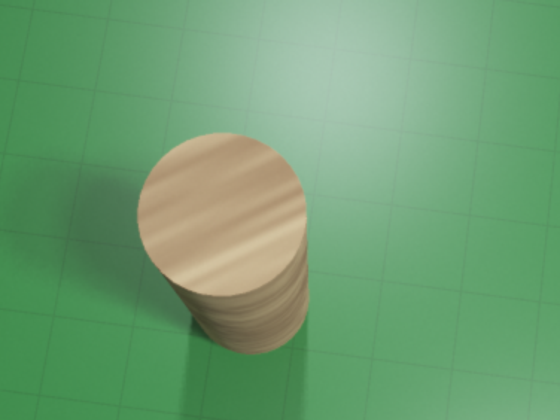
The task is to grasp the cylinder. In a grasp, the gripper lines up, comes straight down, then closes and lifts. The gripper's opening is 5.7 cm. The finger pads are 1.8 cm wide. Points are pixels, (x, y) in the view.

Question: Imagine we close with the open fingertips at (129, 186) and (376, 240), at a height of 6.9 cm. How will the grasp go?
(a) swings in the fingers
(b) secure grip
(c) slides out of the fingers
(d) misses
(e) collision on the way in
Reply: b
